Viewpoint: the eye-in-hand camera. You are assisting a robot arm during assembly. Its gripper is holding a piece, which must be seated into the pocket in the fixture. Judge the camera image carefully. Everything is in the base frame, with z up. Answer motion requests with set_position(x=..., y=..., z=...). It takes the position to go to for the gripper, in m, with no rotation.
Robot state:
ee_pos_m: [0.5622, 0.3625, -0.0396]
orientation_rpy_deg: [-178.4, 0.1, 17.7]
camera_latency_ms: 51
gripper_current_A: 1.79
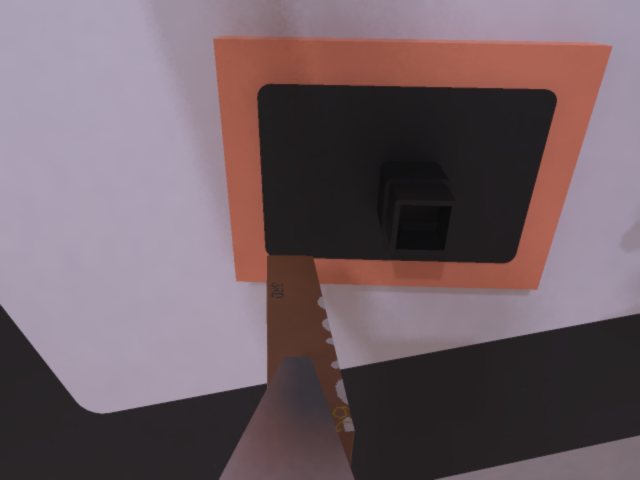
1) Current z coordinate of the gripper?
-0.0396 m

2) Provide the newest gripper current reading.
1.79 A

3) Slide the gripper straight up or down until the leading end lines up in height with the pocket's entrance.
set_position(x=0.5622, y=0.3625, z=-0.0480)
